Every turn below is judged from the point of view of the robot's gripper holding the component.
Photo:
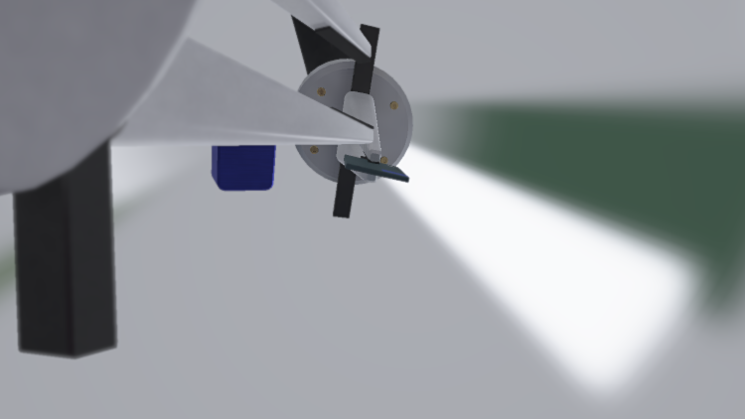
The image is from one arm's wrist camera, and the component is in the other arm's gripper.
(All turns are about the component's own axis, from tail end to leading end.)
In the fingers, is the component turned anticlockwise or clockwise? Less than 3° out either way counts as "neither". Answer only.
Anticlockwise
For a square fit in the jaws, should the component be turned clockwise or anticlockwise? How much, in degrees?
Clockwise, 4°
